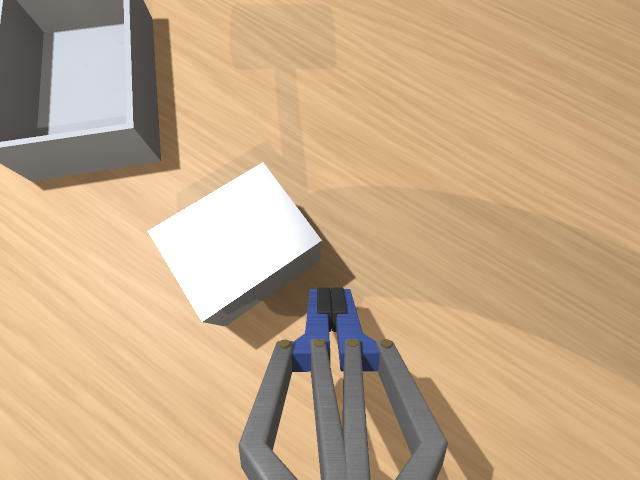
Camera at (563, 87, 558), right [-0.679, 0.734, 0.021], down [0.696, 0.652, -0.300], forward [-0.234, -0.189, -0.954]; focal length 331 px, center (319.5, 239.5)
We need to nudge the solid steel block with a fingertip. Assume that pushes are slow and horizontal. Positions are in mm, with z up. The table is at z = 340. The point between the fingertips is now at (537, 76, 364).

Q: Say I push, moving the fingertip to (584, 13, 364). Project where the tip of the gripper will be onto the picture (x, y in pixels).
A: (195, 281)

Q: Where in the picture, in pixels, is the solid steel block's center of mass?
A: (243, 247)

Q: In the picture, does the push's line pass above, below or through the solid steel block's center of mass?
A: Below it

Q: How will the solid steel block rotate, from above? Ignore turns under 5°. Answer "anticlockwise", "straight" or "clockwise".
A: clockwise

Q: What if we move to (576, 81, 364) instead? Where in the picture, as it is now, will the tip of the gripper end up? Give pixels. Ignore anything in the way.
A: (289, 355)
